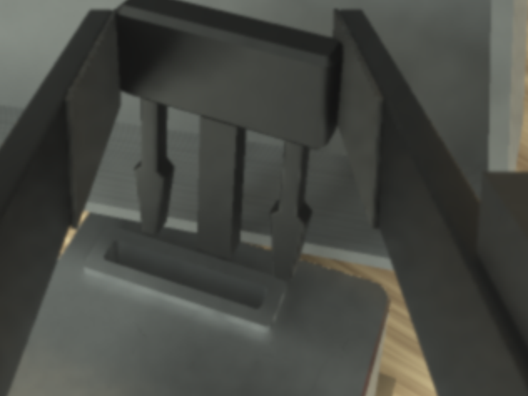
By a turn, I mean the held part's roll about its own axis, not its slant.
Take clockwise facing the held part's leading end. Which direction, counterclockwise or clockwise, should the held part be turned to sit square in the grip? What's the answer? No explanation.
Clockwise

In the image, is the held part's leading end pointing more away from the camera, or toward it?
Away

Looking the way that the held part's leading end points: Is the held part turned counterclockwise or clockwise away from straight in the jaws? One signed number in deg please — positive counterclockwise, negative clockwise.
-24.0
